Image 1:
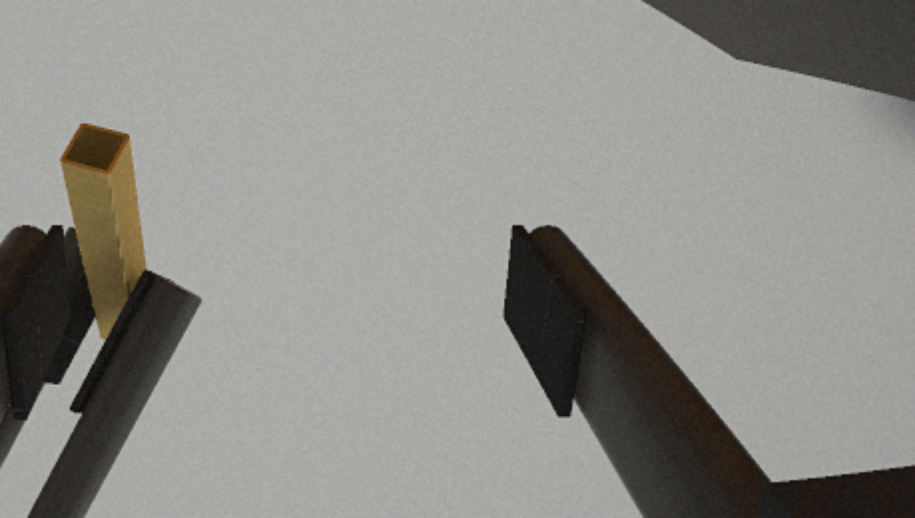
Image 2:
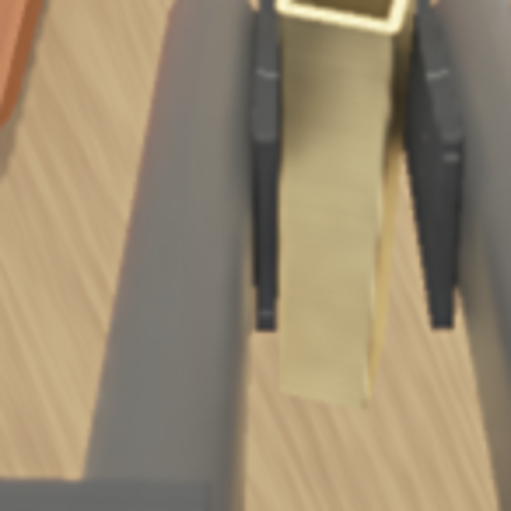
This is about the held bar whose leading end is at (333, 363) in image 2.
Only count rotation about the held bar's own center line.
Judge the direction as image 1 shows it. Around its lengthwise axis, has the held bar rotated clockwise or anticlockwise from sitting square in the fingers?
Anticlockwise
